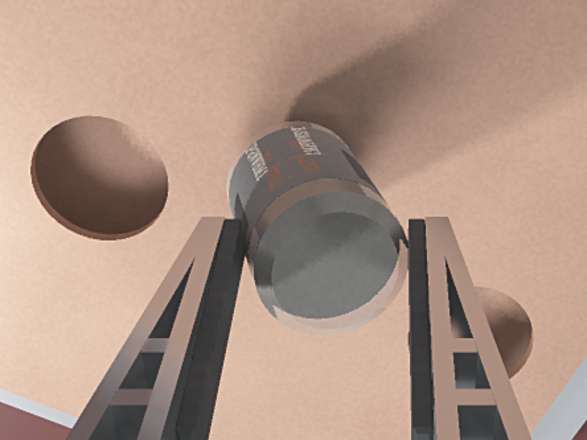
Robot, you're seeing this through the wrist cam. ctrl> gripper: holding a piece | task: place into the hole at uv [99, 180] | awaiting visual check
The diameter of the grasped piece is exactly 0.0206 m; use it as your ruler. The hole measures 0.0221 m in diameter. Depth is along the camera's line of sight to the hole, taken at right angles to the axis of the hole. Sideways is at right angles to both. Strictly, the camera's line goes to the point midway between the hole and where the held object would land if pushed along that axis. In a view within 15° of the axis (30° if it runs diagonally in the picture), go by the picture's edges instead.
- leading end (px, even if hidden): (291, 180)
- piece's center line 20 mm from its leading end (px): (315, 230)
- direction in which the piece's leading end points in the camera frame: [-0.26, -0.40, 0.88]
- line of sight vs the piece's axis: 23°
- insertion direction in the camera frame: [0.00, -0.46, 0.89]
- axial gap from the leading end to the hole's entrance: 3.9 mm
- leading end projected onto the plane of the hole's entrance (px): (293, 170)
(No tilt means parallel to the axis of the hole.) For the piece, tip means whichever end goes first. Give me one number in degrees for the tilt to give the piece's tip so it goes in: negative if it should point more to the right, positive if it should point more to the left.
-12°
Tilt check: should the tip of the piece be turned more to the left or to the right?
right
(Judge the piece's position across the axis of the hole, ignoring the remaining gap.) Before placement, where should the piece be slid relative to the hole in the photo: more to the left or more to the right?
It should be slid more to the left.
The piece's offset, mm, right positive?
27.4 mm
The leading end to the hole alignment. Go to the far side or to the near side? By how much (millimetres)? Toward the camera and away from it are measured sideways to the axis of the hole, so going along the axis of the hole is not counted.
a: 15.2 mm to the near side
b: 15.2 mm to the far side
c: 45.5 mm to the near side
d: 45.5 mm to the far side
b
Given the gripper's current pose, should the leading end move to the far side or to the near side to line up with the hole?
far side
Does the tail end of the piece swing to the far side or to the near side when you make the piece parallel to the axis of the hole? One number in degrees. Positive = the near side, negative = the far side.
-9
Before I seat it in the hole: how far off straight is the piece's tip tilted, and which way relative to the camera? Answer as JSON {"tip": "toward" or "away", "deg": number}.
{"tip": "away", "deg": 9}
